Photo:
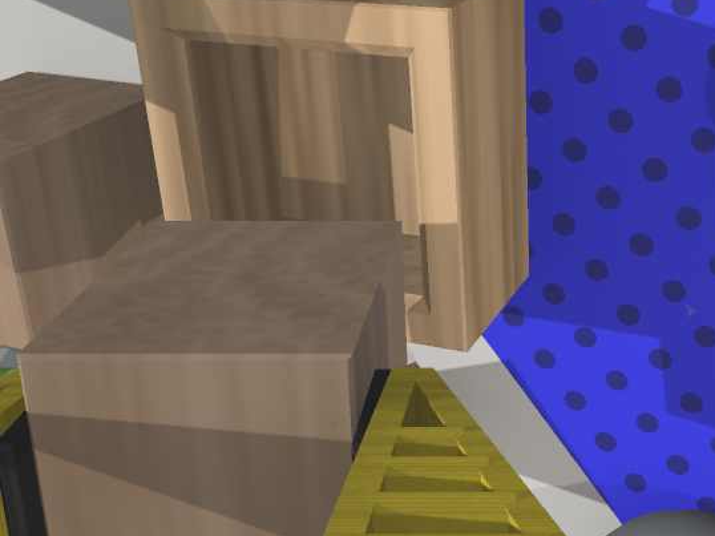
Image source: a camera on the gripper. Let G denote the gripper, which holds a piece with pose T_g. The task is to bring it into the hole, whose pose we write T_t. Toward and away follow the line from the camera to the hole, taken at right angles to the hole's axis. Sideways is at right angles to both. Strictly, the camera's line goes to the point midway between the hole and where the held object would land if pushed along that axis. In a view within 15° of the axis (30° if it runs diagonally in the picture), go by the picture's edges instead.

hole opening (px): (297, 173)
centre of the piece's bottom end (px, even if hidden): (289, 330)
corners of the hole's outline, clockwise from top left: (175, 42), (401, 61), (417, 301), (209, 268)
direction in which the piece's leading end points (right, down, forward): [0.00, -0.31, 0.95]
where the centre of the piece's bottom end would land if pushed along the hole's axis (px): (346, 280)
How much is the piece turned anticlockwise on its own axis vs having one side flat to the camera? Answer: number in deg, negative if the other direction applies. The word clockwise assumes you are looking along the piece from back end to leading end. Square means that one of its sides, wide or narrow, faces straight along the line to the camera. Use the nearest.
+28.8
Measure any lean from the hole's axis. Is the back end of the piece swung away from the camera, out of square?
No
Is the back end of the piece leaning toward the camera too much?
Yes
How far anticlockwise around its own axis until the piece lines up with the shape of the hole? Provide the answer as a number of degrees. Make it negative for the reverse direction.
0.0
